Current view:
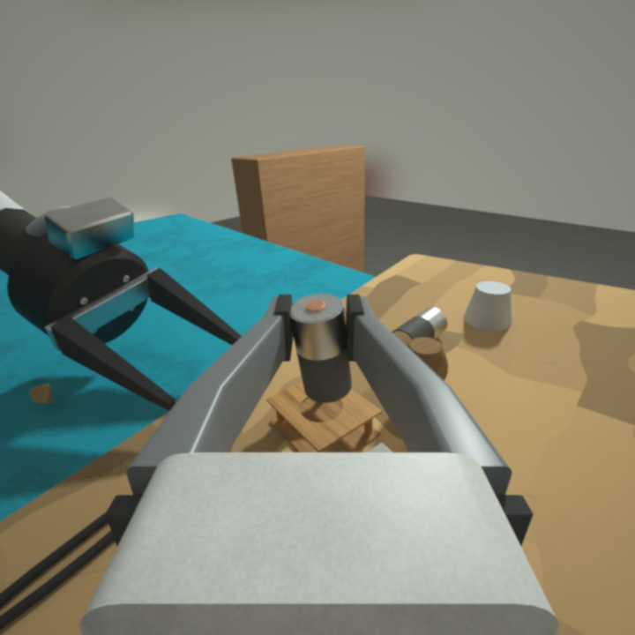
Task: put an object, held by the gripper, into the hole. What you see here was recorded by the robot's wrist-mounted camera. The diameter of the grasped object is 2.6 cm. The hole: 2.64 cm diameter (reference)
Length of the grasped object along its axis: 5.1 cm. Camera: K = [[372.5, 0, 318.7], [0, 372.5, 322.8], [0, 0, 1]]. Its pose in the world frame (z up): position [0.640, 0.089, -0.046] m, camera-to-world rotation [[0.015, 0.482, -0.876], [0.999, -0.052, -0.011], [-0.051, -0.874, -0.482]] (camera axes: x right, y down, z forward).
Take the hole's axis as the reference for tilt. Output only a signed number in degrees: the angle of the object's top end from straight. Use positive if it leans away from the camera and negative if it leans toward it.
-4.3

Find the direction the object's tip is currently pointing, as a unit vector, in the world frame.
[-0.08, 0.08, -0.99]

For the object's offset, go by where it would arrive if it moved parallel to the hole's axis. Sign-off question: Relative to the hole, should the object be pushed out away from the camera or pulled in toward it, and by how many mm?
Out away from the camera, 14.8 mm

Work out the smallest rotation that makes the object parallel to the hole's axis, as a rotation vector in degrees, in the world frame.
[-5, -4, 0]

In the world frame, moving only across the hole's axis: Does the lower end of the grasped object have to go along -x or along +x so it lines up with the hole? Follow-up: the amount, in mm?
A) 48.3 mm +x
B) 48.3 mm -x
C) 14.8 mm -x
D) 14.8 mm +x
C
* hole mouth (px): (321, 407)
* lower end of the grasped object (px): (327, 385)
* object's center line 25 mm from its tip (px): (322, 349)
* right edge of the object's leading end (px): (351, 383)
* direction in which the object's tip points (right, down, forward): [0.13, 0.83, 0.55]
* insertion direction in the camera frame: [0.05, 0.87, 0.48]
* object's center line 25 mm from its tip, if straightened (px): (326, 346)
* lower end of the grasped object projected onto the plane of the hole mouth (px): (329, 424)
